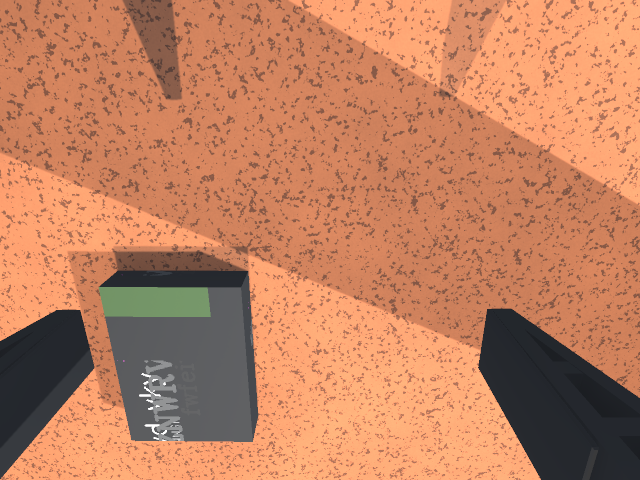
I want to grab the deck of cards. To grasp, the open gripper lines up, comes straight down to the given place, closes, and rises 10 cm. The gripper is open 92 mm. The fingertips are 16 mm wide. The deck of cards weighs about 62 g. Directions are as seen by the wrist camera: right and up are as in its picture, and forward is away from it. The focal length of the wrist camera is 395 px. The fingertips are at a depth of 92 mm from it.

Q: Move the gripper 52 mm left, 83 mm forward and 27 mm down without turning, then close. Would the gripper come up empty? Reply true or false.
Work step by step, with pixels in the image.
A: Open fingertips: (81, 351) and (287, 351)
Their height above the table: 12 mm
Way in: clear.
The fingers overlap it by 4 mm from their tips.
Width at the pads: 57 mm
Once gripped, the pads press on it head-on.
Weight: about 62 g
Center of mass: (187, 358), 7 mm horizontally from the middle of where it's gripped
The pads can hold that.
Answer: false

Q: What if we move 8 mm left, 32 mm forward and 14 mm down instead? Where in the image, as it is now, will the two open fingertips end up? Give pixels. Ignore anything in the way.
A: (121, 358) and (413, 358)

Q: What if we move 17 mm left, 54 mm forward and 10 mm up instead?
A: (127, 275) and (374, 274)
